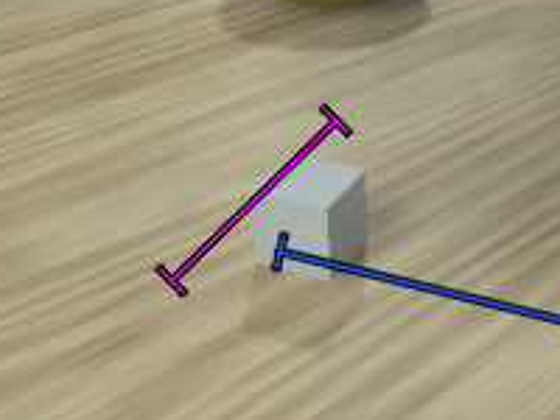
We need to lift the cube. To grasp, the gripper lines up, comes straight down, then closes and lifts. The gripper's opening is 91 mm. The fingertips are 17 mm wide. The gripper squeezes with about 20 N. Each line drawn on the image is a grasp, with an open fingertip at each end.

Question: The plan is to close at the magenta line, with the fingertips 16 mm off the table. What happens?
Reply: It's held firmly, and lifts cleanly.
